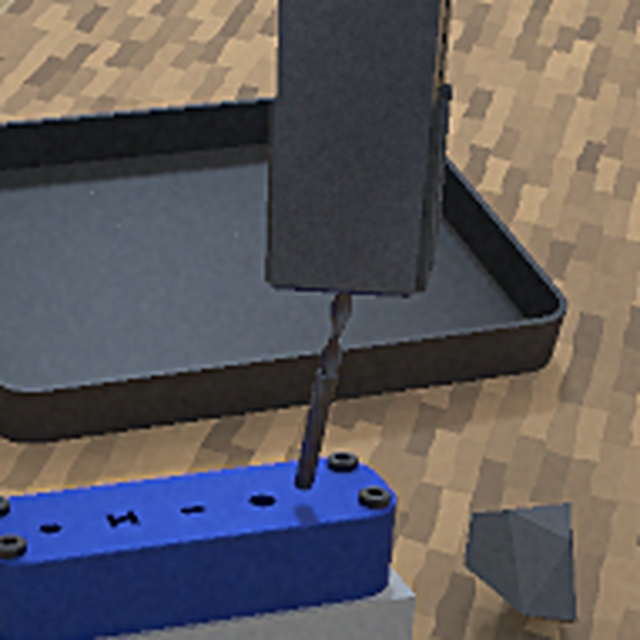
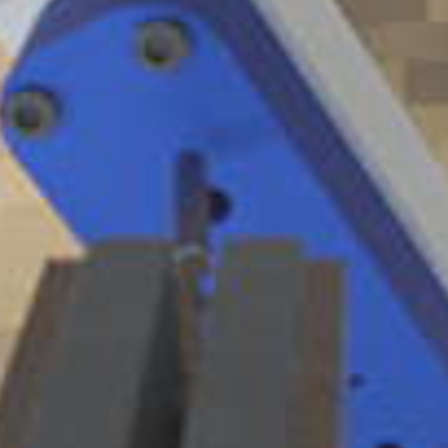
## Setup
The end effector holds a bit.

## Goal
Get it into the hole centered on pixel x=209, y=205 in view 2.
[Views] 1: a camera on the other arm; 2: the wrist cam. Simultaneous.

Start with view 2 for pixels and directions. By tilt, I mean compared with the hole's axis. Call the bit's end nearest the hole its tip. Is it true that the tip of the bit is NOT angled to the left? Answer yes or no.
no
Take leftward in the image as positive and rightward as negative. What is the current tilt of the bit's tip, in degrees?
6°
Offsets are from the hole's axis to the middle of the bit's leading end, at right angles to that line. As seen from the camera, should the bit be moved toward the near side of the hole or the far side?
far
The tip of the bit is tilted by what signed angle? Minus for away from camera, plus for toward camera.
-10°
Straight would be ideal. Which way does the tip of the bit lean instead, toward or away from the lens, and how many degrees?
Away from the lens, 10°
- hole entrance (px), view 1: (262, 500)
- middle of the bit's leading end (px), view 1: (303, 486)
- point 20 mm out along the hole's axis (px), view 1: (266, 397)
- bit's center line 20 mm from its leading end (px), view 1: (323, 390)
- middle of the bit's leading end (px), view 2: (189, 163)
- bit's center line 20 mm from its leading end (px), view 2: (191, 248)
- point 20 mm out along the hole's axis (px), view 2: (186, 321)
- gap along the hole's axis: 3 mm
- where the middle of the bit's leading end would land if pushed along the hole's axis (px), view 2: (193, 148)
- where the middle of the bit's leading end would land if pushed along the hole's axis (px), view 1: (302, 501)
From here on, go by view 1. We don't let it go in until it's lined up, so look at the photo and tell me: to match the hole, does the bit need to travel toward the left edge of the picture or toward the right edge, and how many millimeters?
Toward the left edge, 7 mm
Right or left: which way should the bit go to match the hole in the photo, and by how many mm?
Left, 7 mm
